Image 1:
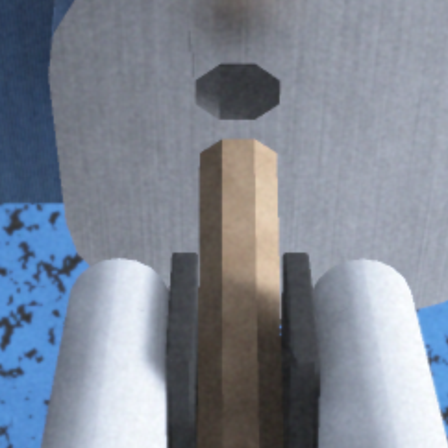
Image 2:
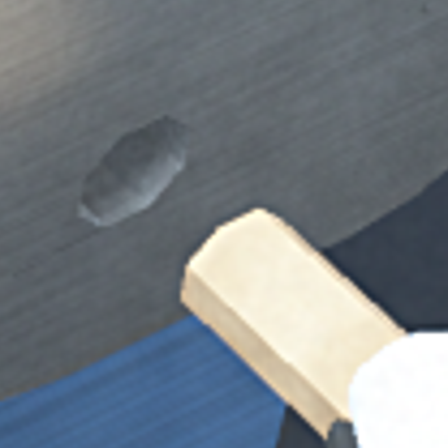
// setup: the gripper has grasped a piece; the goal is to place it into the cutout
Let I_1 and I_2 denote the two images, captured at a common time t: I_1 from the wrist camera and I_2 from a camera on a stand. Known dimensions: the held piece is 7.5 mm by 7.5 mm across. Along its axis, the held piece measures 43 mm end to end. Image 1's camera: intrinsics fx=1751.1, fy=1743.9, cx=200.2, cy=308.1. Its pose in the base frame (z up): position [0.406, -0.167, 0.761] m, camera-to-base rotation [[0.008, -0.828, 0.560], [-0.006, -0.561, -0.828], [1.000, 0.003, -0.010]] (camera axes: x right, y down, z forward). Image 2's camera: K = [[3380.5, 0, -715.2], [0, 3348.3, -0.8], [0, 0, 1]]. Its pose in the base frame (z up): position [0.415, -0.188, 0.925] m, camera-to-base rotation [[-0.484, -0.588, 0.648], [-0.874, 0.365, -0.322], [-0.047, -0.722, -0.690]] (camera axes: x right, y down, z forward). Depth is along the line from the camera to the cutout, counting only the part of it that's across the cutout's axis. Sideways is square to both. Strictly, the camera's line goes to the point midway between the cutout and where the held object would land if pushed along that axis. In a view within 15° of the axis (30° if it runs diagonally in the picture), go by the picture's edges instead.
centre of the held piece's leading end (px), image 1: [237, 163]
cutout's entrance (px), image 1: [237, 92]
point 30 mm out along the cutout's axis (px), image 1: [238, 340]
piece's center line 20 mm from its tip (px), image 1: [239, 332]
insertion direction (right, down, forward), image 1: [0.01, -0.83, 0.56]
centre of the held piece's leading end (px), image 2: [230, 258]
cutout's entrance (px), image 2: [135, 171]
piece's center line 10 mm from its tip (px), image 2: [340, 361]
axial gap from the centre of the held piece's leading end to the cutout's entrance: 9 mm
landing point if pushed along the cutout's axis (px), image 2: [137, 170]
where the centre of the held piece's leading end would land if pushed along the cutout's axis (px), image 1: [237, 94]
